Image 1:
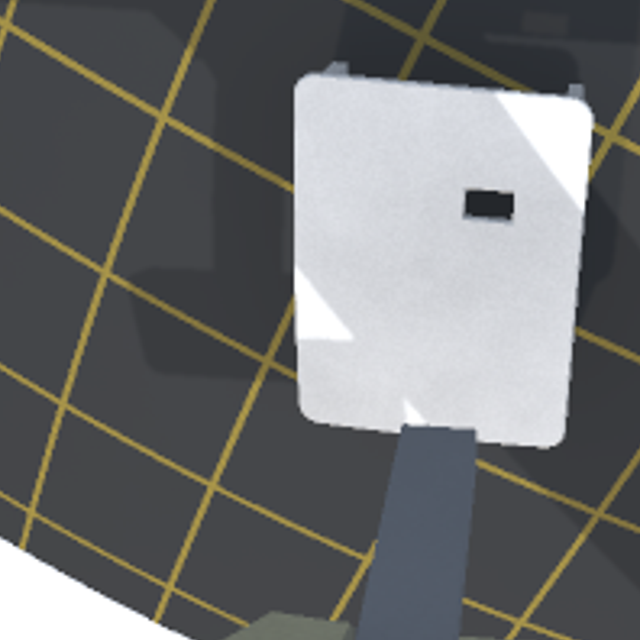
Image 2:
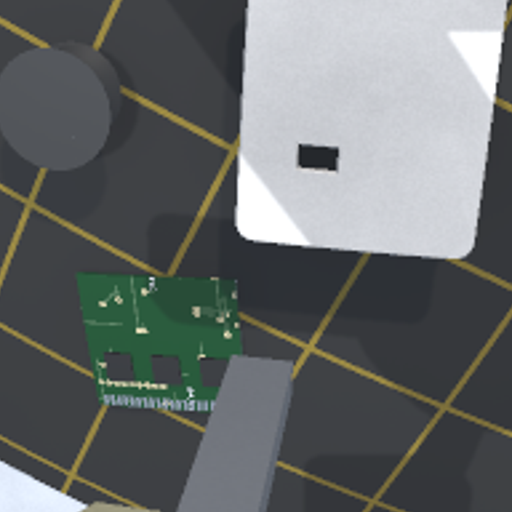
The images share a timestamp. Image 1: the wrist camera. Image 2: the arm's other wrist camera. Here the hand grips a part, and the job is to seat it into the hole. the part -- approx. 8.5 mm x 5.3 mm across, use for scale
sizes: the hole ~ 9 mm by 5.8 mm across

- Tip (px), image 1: [439, 445]
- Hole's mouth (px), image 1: [489, 206]
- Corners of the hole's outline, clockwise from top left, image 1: [465, 188], [514, 193], [512, 222], [464, 218]
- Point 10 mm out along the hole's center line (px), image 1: [483, 226]
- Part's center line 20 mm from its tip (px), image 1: [421, 560]
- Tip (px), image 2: [262, 374]
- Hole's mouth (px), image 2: [317, 159]
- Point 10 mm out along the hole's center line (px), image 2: [313, 175]
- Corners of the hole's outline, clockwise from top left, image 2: [298, 144], [338, 148], [336, 173], [296, 169]
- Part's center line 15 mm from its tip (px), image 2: [243, 438]
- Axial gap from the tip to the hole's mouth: 80.5 mm
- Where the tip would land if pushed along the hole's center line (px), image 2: [309, 168]
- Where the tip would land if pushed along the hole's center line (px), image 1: [498, 194]

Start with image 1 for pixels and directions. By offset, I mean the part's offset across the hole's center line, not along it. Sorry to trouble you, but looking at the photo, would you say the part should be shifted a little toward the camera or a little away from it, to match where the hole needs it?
away

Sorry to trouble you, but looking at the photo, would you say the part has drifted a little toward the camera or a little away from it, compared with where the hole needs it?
toward

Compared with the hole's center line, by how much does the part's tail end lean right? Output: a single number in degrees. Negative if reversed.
2

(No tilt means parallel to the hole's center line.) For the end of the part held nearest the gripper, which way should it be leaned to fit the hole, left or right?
left

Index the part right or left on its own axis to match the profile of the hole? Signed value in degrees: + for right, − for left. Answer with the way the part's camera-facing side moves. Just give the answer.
1

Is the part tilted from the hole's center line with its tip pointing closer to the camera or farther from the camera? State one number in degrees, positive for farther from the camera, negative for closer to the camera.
0

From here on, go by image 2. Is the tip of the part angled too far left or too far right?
Too far right

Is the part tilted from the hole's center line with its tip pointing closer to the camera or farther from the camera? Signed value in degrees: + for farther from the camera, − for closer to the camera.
1
